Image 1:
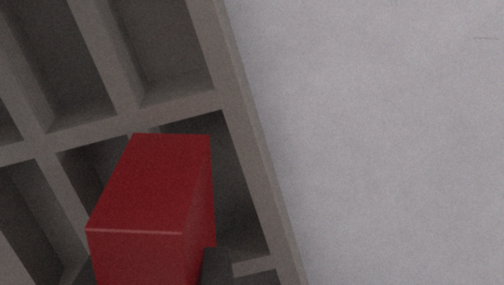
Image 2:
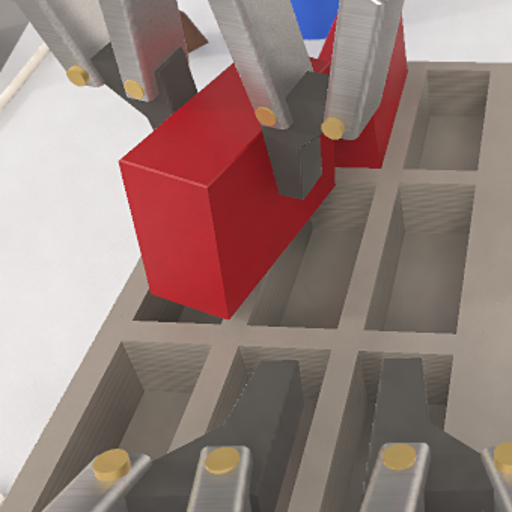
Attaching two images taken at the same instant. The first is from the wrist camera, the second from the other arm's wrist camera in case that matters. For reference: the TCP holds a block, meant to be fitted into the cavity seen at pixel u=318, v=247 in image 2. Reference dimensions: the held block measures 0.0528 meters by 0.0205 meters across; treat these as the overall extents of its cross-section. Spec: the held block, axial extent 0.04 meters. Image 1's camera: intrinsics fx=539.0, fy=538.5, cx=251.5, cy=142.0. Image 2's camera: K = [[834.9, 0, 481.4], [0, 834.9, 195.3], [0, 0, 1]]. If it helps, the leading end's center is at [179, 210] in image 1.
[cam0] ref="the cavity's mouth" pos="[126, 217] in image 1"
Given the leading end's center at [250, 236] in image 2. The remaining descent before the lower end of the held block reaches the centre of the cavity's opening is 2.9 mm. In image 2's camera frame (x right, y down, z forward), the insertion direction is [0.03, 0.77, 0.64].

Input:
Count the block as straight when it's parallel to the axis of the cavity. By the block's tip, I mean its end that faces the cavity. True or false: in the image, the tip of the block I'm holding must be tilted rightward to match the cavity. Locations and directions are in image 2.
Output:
True

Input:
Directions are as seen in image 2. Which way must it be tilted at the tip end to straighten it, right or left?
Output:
right

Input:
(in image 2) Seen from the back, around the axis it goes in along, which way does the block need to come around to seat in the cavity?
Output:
Counterclockwise

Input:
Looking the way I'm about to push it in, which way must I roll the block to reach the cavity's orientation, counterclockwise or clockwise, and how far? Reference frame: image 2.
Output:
Counterclockwise, 15°.

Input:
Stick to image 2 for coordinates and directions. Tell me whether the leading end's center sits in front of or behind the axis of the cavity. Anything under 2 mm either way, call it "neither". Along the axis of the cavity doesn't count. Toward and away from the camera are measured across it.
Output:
Behind

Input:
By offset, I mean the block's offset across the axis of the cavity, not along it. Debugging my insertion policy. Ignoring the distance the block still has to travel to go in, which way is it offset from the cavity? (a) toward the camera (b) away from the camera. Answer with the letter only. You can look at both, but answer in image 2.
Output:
b

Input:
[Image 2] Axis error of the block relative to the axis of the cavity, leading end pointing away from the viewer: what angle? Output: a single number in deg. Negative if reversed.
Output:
2

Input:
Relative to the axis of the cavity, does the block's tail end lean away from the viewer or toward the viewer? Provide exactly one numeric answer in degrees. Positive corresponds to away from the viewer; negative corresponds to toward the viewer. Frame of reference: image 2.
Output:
-2

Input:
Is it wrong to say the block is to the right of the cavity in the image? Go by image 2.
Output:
Yes

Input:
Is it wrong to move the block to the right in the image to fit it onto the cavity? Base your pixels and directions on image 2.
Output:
No
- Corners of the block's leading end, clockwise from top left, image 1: [133, 131], [209, 134], [218, 277], [154, 274]
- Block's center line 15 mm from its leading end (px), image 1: [169, 246]
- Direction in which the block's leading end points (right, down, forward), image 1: [0.07, -0.52, 0.85]
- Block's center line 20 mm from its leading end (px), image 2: [243, 174]
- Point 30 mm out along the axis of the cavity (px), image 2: [298, 151]
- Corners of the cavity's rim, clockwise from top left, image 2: [302, 179], [377, 181], [337, 329], [246, 325]
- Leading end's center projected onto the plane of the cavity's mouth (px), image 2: [253, 244]
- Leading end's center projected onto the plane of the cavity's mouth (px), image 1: [180, 204]

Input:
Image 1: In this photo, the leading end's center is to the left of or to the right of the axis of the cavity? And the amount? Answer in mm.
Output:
14.7 mm right

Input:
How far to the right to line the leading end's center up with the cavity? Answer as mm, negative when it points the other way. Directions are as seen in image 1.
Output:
-14.7

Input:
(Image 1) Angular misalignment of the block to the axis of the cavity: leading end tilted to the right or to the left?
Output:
Right
